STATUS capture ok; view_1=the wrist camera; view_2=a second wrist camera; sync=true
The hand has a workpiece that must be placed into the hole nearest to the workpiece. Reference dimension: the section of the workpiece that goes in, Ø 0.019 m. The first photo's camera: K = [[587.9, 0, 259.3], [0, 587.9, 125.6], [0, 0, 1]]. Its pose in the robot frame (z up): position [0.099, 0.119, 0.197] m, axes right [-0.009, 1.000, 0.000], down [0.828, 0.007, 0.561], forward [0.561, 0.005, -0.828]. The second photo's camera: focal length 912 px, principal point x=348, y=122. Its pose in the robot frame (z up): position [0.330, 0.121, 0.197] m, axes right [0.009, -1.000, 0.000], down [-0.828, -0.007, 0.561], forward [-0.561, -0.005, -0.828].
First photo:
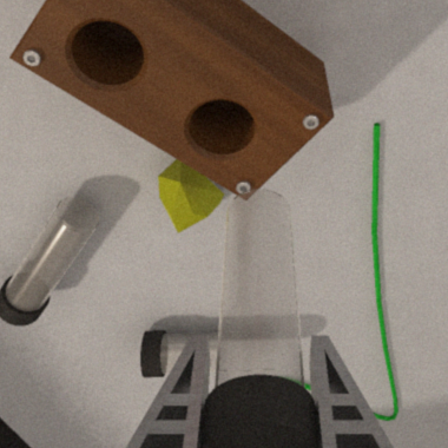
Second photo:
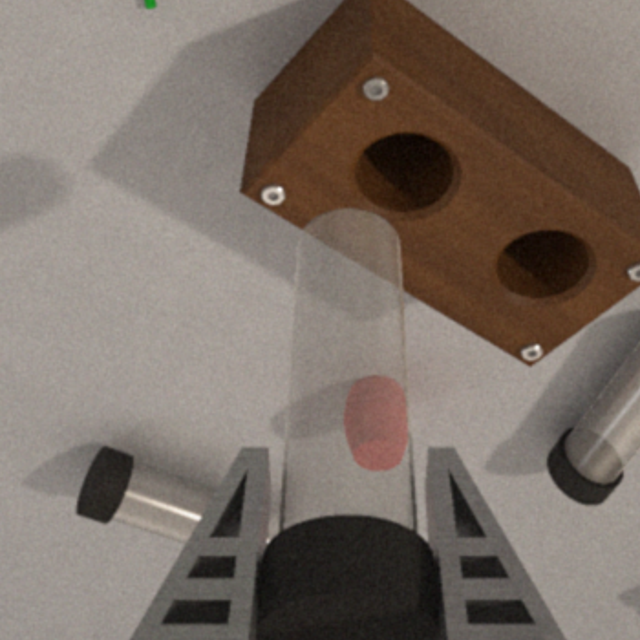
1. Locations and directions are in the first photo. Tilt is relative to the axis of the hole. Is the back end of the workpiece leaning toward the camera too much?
Yes
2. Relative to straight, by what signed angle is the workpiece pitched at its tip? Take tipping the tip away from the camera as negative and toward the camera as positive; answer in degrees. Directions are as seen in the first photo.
-2°
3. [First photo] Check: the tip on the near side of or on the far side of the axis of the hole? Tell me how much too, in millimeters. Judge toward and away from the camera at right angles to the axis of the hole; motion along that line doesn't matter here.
7.3 mm to the far side
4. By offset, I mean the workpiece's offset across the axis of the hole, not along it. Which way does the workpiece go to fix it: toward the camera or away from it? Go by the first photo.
Toward the camera, 7.3 mm.
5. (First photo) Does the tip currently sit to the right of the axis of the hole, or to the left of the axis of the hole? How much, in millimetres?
12.6 mm right
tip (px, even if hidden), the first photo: x=259, y=212
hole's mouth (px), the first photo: x=221, y=130
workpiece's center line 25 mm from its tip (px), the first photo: x=259, y=276
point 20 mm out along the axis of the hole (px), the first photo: x=218, y=168
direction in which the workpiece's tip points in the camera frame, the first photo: [0.00, -0.54, 0.84]
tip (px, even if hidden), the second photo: x=348, y=243
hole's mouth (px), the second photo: x=404, y=177
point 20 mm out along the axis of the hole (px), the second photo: x=409, y=238
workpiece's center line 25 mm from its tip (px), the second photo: x=348, y=349
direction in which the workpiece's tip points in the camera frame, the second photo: [0.00, -0.58, 0.81]
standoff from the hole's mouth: 30.4 mm
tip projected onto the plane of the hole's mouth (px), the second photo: x=348, y=148
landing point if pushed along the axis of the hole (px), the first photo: x=259, y=150
